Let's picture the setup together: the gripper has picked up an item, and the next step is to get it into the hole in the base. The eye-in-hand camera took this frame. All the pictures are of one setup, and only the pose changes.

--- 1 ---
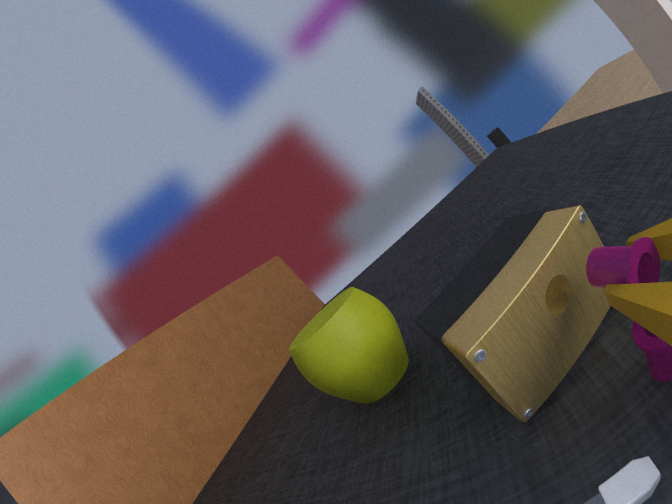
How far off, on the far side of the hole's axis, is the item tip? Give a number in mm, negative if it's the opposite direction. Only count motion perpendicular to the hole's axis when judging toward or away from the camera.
11.3
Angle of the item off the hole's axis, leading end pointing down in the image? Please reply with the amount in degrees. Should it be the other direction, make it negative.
-1
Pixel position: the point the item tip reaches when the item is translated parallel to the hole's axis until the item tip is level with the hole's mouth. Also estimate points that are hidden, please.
x=575, y=266

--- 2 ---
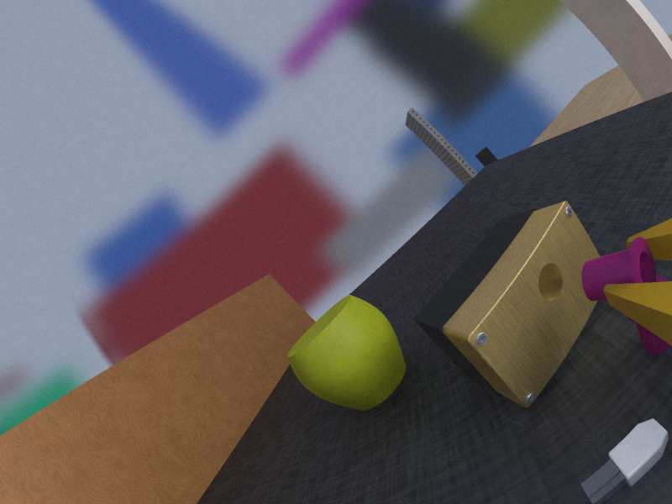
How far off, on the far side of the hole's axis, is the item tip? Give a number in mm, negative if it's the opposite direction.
1.9
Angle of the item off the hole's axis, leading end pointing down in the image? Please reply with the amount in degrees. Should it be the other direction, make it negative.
7
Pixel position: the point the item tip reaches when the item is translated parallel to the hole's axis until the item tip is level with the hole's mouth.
x=553, y=280

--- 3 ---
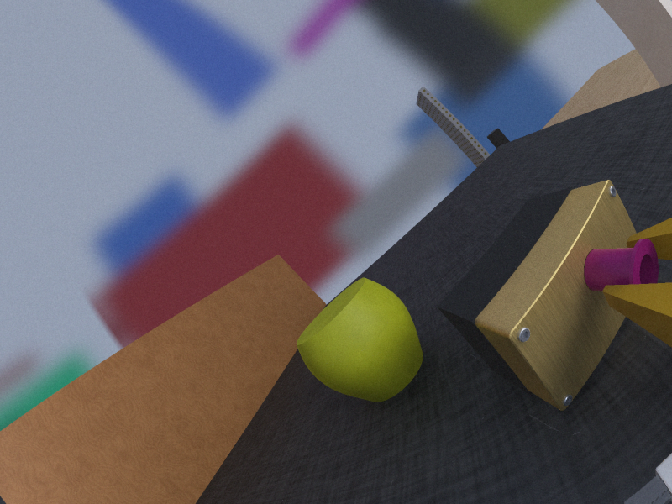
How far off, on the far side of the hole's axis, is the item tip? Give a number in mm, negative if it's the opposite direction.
0.0
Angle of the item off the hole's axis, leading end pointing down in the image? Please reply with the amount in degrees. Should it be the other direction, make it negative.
0
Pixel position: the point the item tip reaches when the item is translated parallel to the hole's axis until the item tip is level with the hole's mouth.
x=595, y=270

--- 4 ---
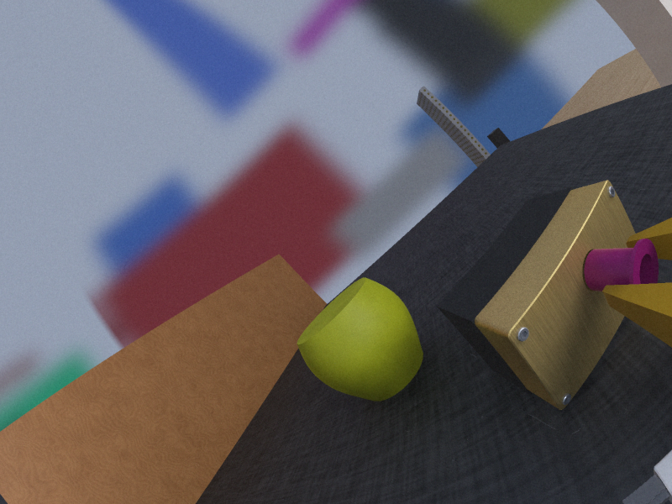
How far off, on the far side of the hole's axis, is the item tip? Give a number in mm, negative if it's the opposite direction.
-0.1
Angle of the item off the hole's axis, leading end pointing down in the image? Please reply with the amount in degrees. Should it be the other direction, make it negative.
0
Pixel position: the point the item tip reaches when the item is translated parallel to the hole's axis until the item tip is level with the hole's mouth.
x=594, y=269

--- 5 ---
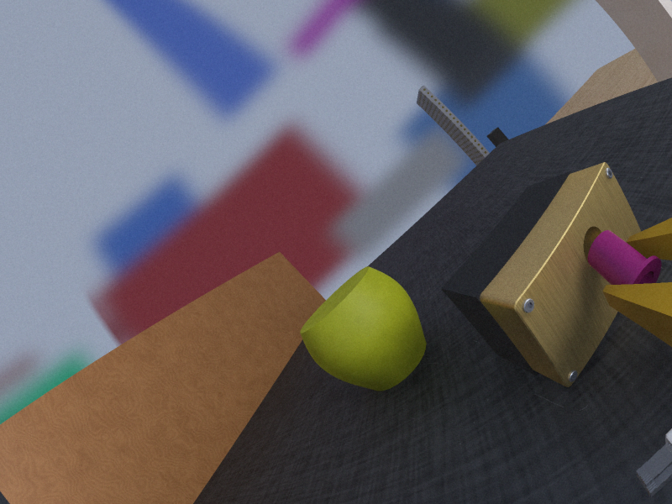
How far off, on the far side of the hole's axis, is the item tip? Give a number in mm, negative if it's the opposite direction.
-1.6
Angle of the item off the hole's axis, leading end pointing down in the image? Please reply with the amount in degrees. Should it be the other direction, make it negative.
-31
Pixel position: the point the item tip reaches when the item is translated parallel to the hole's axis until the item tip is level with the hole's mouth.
x=593, y=249

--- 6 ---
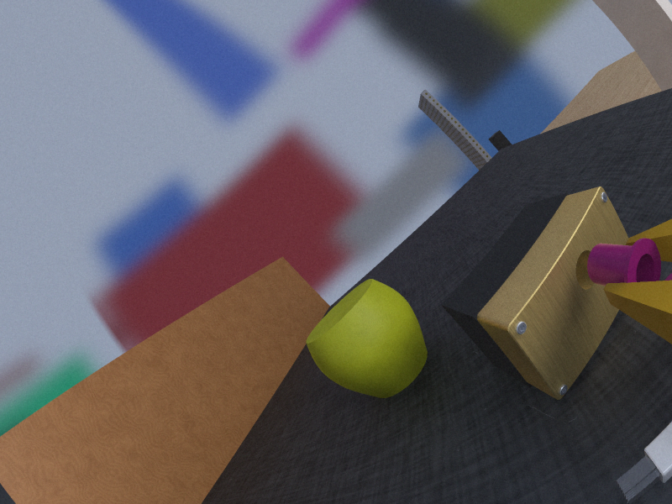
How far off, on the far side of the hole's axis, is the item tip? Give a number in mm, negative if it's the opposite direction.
-3.5
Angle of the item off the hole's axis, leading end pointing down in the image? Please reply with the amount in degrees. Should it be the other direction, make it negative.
-6
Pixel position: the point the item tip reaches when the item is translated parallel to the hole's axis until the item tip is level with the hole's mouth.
x=583, y=263

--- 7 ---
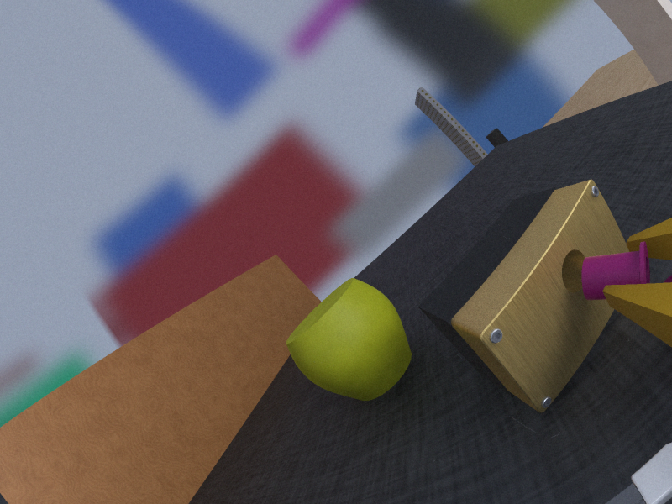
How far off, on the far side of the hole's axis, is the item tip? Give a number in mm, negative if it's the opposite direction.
3.2
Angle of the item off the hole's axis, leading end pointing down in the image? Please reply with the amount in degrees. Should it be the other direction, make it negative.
6
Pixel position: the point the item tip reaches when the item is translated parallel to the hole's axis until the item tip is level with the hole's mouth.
x=578, y=277

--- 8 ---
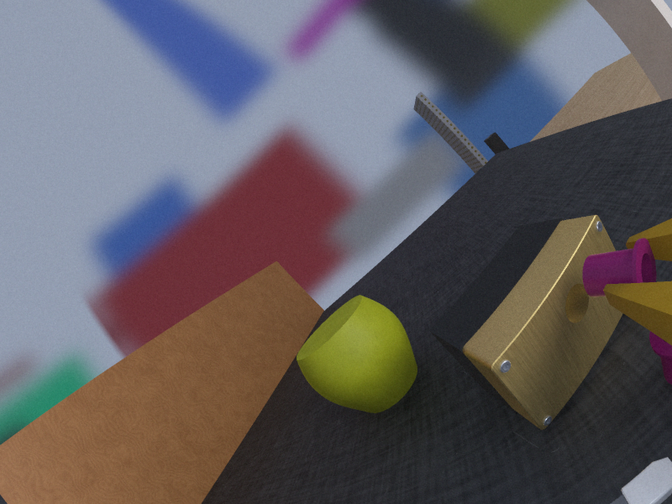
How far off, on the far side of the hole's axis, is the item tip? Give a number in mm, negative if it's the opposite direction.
-4.5
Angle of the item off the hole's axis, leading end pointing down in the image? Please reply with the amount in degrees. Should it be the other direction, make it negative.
6
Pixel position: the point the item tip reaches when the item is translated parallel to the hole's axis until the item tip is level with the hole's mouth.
x=575, y=274
